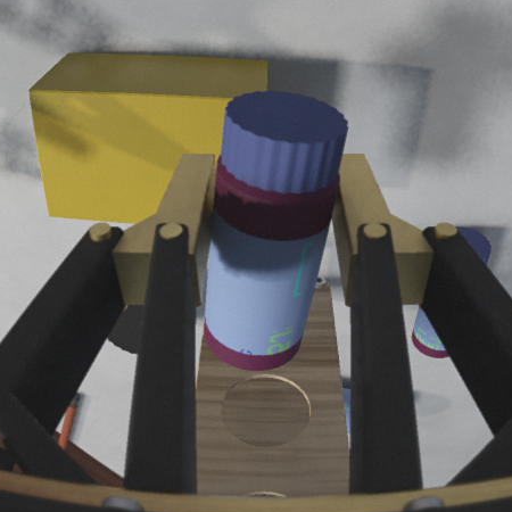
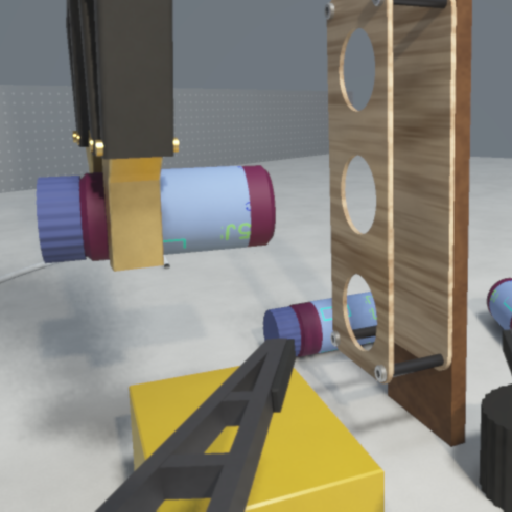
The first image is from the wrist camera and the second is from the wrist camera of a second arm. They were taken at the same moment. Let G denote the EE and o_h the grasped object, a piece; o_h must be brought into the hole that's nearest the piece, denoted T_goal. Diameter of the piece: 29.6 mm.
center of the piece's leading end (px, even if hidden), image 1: [252, 337]
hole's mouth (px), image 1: [265, 409]
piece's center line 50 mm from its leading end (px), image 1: [273, 201]
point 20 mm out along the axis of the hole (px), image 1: [266, 375]
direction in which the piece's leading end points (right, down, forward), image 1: [-0.13, 0.86, 0.50]
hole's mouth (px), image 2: [357, 194]
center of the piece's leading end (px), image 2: [267, 204]
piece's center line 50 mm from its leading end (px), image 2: [121, 215]
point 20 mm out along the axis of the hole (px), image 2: [311, 198]
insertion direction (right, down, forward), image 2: [0.87, -0.08, 0.48]
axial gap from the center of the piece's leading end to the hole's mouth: 39 mm
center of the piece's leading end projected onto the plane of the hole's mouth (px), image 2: [362, 197]
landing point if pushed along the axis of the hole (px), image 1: [252, 407]
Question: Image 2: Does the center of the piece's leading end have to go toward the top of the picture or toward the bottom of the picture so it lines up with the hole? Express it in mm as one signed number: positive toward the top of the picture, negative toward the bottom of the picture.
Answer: 1
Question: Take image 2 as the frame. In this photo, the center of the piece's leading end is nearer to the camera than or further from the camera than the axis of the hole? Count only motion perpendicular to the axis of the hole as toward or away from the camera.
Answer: nearer
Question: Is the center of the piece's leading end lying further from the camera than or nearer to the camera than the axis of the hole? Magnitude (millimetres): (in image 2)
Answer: nearer, 5 mm
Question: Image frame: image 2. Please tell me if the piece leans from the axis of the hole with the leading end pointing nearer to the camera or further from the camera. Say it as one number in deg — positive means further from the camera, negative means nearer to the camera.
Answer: -6
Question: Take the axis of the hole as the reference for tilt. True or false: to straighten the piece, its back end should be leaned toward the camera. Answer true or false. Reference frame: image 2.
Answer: true
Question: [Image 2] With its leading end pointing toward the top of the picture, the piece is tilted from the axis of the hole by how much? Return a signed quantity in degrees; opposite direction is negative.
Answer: -1
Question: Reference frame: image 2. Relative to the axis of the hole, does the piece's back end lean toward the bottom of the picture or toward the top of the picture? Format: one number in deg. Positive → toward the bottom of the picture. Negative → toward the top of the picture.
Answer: -1
